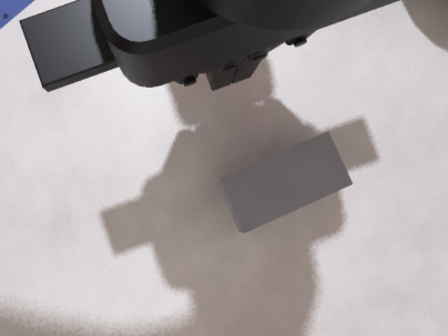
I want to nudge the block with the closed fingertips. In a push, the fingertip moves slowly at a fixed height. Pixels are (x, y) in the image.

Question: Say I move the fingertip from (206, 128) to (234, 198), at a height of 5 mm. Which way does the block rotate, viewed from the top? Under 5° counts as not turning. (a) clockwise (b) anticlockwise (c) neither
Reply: b
